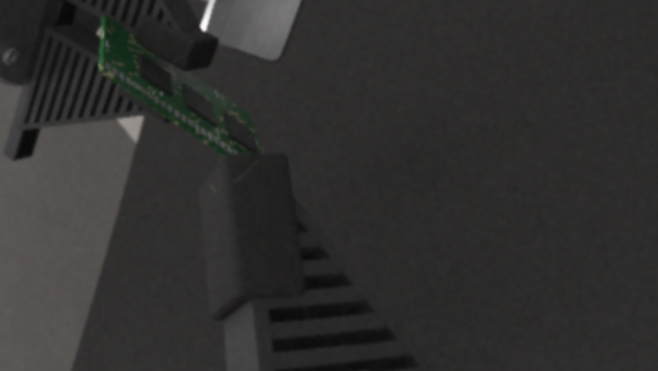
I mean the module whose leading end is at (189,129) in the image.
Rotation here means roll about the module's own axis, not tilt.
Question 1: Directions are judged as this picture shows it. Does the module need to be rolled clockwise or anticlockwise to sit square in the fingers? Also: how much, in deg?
19° anticlockwise
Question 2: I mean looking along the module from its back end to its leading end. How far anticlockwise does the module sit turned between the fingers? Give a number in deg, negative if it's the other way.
19
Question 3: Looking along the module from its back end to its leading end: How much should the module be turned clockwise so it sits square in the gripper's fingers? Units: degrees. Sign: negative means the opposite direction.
19
